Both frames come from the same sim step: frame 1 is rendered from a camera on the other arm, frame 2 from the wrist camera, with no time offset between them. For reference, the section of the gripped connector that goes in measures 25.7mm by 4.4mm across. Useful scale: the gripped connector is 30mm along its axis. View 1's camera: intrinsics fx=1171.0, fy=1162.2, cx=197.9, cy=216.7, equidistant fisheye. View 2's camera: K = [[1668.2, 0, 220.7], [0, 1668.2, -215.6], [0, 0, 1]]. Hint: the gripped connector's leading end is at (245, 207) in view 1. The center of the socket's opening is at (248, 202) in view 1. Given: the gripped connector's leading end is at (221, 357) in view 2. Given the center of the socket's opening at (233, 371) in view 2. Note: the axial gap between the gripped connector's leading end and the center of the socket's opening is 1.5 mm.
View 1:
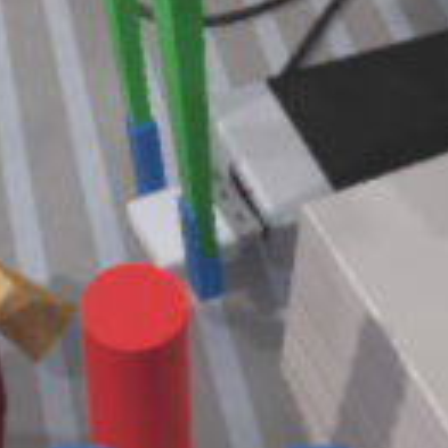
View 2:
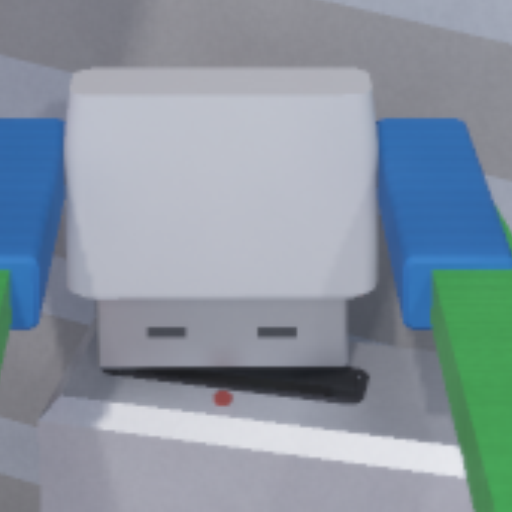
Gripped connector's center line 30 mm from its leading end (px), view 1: (146, 241)
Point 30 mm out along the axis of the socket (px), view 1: (149, 233)
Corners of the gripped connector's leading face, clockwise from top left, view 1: (227, 176), (263, 227), (264, 239), (228, 188)
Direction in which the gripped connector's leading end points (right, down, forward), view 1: [0.92, -0.32, 0.22]
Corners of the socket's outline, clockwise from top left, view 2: (119, 344), (361, 373), (354, 400), (106, 369)
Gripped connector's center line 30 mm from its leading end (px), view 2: (220, 84)
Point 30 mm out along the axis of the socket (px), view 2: (232, 103)
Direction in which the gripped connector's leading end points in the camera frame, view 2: [0.00, 0.98, 0.19]
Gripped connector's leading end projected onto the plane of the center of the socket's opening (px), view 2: (221, 369)
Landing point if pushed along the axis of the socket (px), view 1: (250, 205)
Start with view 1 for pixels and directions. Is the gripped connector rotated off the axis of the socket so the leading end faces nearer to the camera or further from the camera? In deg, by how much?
Nearer, 1.8°
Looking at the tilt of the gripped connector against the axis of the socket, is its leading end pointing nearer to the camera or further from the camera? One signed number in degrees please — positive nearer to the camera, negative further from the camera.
1.8
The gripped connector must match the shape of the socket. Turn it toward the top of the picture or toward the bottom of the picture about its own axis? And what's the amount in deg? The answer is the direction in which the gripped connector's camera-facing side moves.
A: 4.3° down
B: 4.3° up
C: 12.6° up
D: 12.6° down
D
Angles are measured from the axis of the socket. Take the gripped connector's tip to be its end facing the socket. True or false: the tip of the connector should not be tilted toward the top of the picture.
True
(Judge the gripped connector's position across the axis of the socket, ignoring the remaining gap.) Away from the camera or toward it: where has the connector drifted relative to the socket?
Toward it
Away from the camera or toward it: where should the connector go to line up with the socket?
Away from it
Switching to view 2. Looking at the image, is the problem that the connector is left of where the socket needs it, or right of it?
It's left of it.
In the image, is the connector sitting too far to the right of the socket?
No
